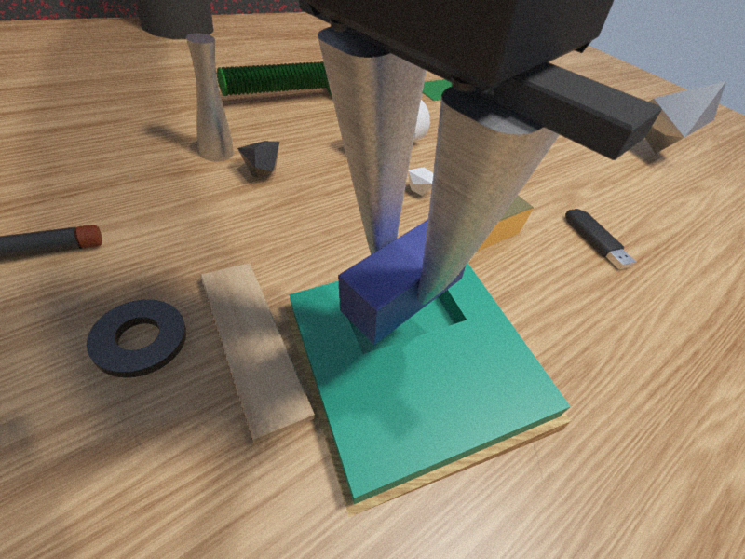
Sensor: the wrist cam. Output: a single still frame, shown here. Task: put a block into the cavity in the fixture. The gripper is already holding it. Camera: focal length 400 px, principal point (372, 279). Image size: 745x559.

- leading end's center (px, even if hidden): (403, 294)
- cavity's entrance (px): (406, 316)
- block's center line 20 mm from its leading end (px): (408, 258)
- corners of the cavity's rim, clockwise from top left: (345, 312), (443, 282), (467, 319), (362, 354)
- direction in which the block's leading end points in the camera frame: [-0.03, 0.64, 0.76]
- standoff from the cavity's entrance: 27.5 mm
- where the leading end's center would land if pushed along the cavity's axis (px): (397, 334)

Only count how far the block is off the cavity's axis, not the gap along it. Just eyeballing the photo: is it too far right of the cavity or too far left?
It's too far left.

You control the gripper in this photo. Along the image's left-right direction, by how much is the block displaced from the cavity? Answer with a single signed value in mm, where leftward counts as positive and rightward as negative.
+2.6 mm

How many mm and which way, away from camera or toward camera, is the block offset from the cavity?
10.0 mm toward the camera.

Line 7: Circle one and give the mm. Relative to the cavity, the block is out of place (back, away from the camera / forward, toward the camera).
Forward, toward the camera, 10.0 mm

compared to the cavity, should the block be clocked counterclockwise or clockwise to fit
clockwise

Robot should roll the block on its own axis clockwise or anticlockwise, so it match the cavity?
clockwise
